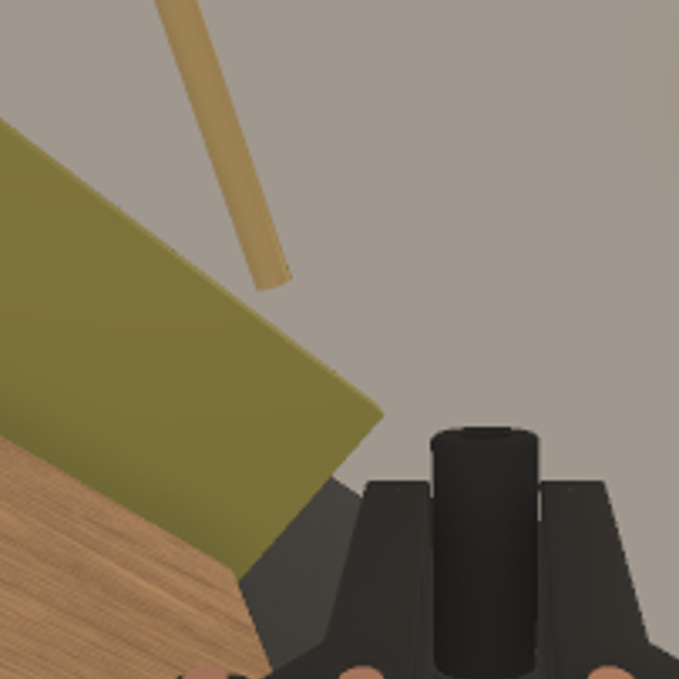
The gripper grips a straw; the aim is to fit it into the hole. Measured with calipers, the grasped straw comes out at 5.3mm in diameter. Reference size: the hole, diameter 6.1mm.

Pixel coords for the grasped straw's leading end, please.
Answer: (274, 284)

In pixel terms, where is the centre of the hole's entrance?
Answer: (485, 435)

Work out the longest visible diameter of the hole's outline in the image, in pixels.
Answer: 48 px

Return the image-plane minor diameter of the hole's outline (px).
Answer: 9 px

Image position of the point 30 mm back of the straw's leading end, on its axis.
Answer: (196, 58)

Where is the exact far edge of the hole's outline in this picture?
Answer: (482, 431)

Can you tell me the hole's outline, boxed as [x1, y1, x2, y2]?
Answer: [461, 431, 508, 439]

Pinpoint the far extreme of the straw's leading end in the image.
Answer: (274, 280)

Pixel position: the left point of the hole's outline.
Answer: (461, 435)

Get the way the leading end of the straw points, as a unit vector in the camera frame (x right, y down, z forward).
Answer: [0.27, 0.86, 0.44]

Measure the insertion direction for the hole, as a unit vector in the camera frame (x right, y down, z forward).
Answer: [0.01, 0.95, 0.30]

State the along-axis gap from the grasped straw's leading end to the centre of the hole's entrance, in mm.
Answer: 17.8 mm

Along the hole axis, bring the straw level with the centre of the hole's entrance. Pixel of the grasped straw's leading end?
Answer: (280, 411)

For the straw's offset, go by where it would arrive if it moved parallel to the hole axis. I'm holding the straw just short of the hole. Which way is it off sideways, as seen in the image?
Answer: Left.

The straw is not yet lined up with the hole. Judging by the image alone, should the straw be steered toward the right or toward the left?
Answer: Toward the right

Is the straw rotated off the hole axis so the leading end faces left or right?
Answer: right

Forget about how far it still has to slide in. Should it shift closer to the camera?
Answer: Yes

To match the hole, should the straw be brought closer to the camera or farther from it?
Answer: Closer

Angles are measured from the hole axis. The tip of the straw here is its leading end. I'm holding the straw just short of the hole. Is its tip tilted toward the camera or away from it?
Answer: Away from the camera.

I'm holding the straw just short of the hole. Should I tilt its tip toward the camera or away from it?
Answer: Toward the camera.

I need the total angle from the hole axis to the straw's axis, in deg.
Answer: 18°
